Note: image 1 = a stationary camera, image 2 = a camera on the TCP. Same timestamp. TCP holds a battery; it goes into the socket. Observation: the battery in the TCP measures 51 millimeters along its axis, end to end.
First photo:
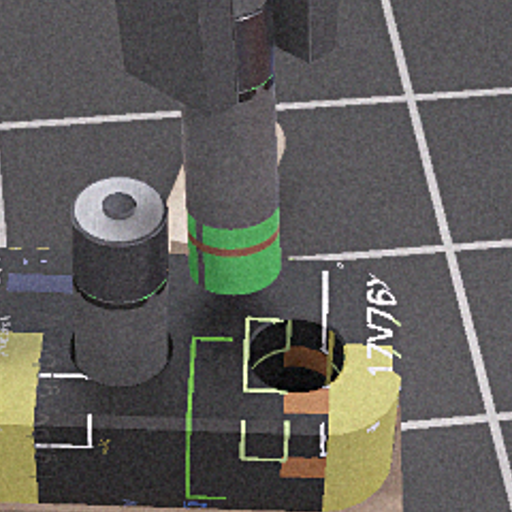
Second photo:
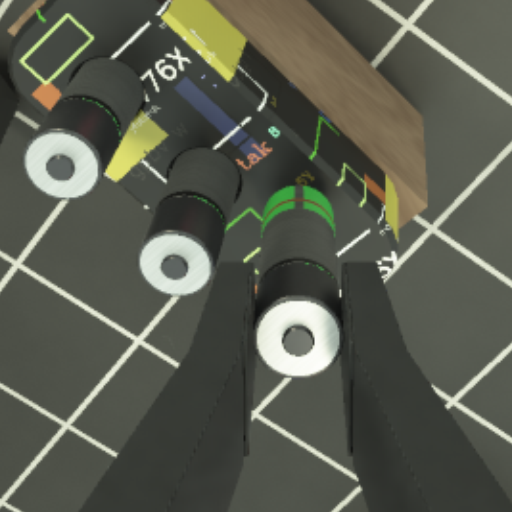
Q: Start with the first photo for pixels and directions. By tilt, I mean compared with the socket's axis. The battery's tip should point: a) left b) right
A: a
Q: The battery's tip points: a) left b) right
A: b
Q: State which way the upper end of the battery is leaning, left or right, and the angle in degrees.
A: Left, 4 degrees
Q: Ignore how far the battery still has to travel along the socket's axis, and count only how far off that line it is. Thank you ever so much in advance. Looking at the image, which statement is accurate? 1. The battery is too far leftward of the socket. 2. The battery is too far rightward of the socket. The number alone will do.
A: 1
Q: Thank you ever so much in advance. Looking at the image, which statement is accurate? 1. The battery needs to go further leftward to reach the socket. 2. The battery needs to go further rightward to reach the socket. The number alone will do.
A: 2
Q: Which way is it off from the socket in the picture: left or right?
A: Left
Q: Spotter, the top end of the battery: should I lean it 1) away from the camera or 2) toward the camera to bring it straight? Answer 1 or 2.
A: 2
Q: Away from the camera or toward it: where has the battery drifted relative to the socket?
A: Away from it
